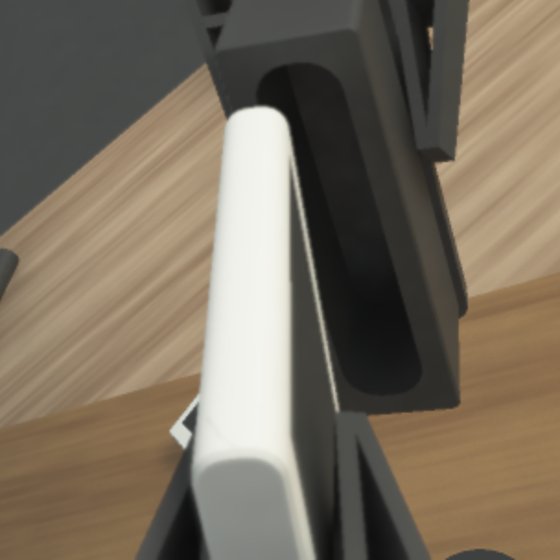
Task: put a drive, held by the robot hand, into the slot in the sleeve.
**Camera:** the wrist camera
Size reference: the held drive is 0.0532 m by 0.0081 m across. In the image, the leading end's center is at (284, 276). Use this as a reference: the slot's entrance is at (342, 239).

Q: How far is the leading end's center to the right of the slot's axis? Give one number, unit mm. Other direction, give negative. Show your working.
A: Leading end at (284, 276), slot at (342, 239)
Gap along the axis ≈ 6.5 mm
Pushed straight in, it lands at (290, 244)
Its miss has a component of 50.6 px to the left
Scale that way ≈ 7.18 px/mm
Offset = 50.6 / 7.18 = 7.0 mm
Answer: -7.0
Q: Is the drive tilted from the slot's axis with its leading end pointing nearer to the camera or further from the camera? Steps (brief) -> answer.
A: If it were straight, the drive would be seen about 42° from end-on
It's seen about 39° from end-on
Its tail end leans 42 - 39 = 3° nearer to the camera, so its leading end points further from the camera
Answer: Further
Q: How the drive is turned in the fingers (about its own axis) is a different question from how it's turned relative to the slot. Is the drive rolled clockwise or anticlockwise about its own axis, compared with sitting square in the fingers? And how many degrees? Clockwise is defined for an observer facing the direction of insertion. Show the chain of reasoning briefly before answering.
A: Across its leading end, its midline runs from (258, 279) to (310, 273)
Square in the fingers, that would run from (258, 275) to (311, 276)
So it's rolled about 9° anticlockwise
Answer: Anticlockwise, 9°
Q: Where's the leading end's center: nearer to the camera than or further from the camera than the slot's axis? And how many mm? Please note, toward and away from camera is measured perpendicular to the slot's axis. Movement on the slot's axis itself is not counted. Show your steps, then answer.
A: Leading end at (284, 276), slot at (342, 239)
Gap along the axis ≈ 6.5 mm
Pushed straight in, it lands at (290, 244)
Its miss has a component of 14.5 px further from the camera
Scale that way ≈ 5.73 px/mm
Offset = 14.5 / 5.73 = 2.5 mm
Answer: Further, 2.5 mm
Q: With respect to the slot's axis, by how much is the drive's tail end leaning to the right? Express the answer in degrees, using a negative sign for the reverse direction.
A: 7
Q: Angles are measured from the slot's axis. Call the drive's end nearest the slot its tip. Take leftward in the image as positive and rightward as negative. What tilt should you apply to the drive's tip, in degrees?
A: -7°
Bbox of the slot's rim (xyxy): [247, 57, 429, 398]
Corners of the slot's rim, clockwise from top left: (247, 71), (334, 57), (429, 391), (349, 398)
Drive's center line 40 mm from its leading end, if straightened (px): (233, 544)
